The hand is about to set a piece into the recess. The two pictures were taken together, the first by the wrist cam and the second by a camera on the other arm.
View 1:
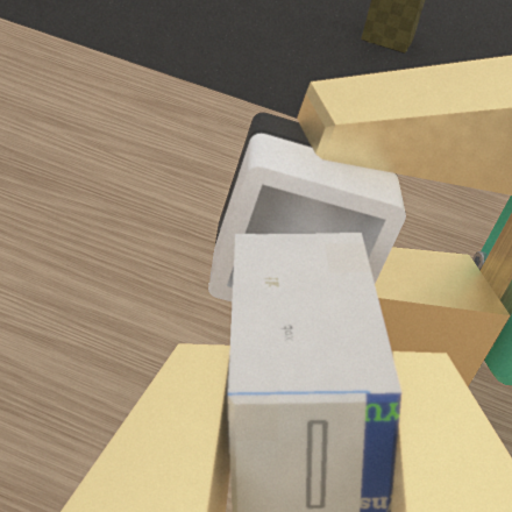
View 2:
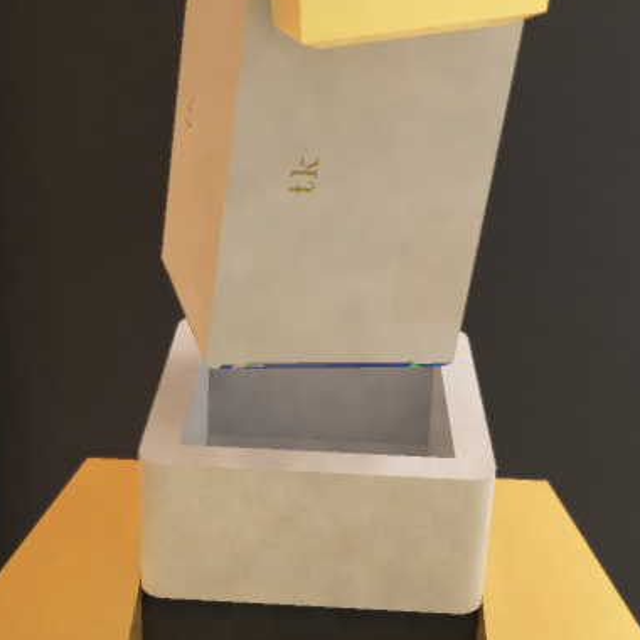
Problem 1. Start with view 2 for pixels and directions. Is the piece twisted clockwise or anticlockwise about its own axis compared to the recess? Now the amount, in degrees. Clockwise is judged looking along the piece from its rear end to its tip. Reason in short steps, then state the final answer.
Across its tip, its midline runs from [189, 314] to [400, 315]
Matched to the recess, that would run from [188, 299] to [407, 329]
So it's rolled about 18° anticlockwise
Answer: anticlockwise, 18°
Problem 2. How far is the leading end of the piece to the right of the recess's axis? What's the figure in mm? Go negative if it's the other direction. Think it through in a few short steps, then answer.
Tip at [297, 314], recess at [320, 387]
Gap along the axis ≈ 6.8 mm
Pushed straight in, it lands at [295, 384]
Its miss has a component of 24.9 px to the left
Scale that way ≈ 11.16 px/mm
Offset = 24.9 / 11.16 = 2.2 mm
Answer: -2.2
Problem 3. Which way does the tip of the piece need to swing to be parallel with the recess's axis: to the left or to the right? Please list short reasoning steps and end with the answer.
Tip at [297, 314]
20 mm back along its center line: [330, 93]
If it were straight, that would be at [306, 90]
The difference has a component of 24.2 px to the right
At about 12.29 px/mm, that's 24.2 / 12.29 = 2.0 mm
Its rear end leans asin(2.0 / 20) = 6° that way, so its tip points to the left
Answer: right
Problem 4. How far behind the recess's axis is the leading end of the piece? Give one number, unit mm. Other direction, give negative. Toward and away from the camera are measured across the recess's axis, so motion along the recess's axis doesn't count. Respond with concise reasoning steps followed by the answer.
View 2: tip at [297, 314], recess at [320, 387]
View 1: tip at [297, 285], recess at [304, 253]
Let g be the gap along the axis, d the offset away from view 2's camera, and s the offset to the right in view 2
s ≈ -2.2 mm
In view 2 it looks 6.3 mm out along the axis: 0.89 g + 0.46 d + 0.01 s = 6.3
In view 1 it looks -1.2 mm across the axis (right is positive): -0.95 d + 0.32 s = -1.2
Solving: g = 6.8 mm, d = 0.5 mm
Answer: 0.5
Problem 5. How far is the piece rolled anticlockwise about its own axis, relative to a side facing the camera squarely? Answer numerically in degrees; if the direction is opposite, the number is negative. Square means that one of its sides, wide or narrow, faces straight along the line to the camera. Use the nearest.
19
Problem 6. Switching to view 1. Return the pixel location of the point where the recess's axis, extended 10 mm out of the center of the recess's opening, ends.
[304, 287]
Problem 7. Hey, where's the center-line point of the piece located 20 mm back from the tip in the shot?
[303, 353]
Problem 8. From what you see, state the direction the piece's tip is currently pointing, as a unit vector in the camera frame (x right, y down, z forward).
[-0.02, -0.45, 0.89]
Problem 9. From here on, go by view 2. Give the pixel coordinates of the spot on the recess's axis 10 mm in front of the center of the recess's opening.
[324, 284]
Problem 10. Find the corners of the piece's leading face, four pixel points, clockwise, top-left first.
[170, 268], [367, 271], [440, 366], [211, 368]
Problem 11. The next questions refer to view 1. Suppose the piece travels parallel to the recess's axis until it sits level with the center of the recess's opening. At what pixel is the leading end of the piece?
[297, 263]
